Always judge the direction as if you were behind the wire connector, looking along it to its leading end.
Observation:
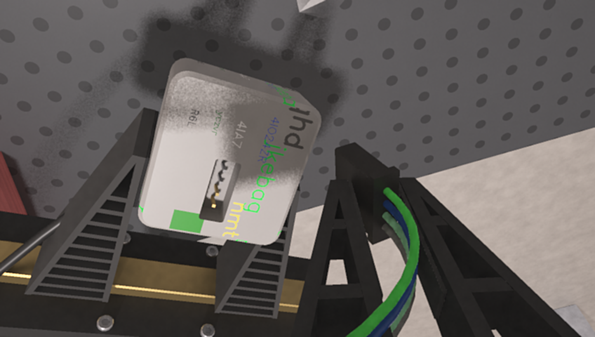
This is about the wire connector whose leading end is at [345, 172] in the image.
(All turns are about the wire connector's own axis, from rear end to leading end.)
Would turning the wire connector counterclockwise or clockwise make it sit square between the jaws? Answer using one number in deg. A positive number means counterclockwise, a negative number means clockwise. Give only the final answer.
-5
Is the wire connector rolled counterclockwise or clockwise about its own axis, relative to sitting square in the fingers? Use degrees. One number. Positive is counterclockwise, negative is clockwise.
+5
